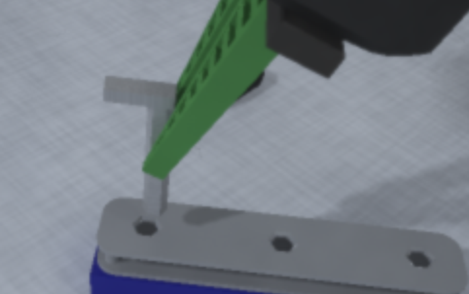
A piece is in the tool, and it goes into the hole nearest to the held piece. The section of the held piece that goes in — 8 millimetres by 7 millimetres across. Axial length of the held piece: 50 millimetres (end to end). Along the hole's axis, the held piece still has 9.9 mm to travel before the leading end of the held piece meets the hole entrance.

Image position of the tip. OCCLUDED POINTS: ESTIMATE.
[154, 209]
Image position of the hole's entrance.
[147, 225]
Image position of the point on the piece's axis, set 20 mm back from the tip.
[157, 163]
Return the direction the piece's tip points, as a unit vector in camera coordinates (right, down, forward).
[-0.07, 0.69, 0.72]
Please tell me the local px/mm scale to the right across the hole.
2.9
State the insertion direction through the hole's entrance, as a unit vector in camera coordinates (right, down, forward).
[-0.06, 0.69, 0.72]
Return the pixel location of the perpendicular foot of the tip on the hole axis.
[147, 205]
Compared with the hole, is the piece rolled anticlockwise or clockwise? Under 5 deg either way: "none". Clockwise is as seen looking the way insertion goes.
none
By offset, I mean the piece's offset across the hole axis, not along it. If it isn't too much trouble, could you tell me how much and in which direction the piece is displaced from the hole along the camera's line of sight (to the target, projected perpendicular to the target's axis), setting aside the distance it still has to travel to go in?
1.5 mm toward the camera
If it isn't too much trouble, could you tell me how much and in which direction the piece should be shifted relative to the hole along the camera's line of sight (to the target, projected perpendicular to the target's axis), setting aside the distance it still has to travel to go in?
1.5 mm away from the camera
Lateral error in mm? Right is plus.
2.4 mm
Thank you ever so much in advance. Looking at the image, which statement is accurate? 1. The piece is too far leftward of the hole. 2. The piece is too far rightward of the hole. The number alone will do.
2
